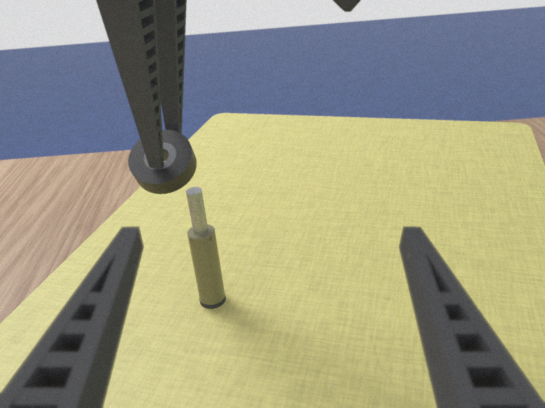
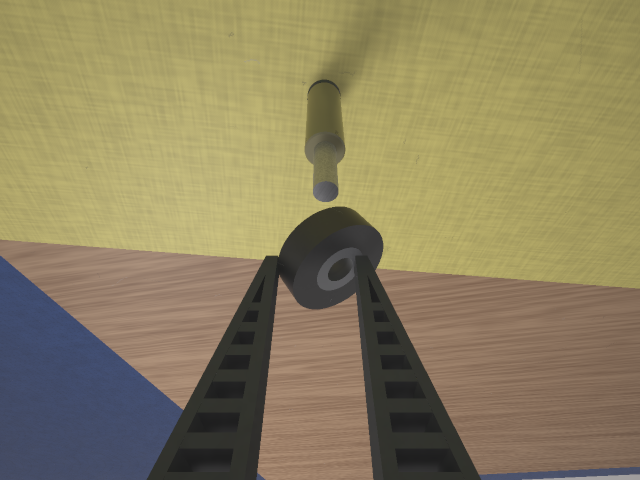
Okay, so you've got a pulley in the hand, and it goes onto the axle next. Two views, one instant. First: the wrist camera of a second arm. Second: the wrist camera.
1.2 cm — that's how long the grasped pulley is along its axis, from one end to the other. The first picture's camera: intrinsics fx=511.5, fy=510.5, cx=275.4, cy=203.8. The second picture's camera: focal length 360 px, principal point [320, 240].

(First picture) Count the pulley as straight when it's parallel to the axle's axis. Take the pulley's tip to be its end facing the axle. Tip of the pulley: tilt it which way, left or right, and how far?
9.4° to the left
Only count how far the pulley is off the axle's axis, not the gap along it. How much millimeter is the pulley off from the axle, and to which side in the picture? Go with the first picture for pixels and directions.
13 mm to the left
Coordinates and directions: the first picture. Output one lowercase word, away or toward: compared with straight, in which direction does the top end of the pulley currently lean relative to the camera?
toward
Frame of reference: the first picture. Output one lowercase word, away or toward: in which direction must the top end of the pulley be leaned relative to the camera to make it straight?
away
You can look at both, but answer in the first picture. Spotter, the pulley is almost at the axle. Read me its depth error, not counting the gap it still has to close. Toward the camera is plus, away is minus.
-7 mm
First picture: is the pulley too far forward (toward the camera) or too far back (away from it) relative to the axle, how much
too far back, 7 mm
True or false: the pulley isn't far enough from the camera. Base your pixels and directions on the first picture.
False
